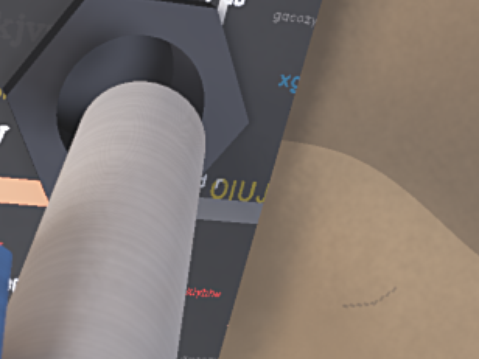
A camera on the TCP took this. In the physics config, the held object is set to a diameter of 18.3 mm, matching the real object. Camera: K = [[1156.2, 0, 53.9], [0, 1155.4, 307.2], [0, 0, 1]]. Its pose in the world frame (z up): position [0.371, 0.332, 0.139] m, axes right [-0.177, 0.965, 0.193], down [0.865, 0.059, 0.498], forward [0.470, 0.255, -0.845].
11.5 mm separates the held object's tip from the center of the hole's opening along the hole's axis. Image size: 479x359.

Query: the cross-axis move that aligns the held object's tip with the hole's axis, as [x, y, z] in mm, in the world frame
[-0.9, 1.3, 0.0]
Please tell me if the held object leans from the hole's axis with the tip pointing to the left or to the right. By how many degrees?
right, 21 deg
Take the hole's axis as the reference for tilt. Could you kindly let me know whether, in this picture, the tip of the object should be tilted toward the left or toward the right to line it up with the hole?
The tip should be tilted toward the left.
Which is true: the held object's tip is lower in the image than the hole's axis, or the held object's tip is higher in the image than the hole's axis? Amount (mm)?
lower, 0.6 mm
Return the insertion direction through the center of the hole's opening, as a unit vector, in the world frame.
[0.00, 0.00, -1.00]
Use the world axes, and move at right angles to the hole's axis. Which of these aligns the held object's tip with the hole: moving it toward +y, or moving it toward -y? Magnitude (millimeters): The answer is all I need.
+y, 1.3 mm
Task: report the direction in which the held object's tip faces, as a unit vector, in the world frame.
[-0.06, 0.35, -0.94]
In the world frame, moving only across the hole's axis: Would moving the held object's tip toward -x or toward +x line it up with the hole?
-x
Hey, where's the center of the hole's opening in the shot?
(131, 109)
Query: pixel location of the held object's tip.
(141, 143)
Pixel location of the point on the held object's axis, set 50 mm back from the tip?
(94, 320)
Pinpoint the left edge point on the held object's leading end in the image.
(78, 139)
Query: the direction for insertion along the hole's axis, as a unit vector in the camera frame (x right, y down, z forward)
[-0.19, -0.50, 0.85]
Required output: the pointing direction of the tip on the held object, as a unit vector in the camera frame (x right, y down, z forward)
[0.16, -0.50, 0.85]
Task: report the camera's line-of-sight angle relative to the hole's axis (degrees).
26 deg
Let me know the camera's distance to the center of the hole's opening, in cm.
17.8 cm
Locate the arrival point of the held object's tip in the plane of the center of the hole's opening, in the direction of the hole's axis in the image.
(121, 114)
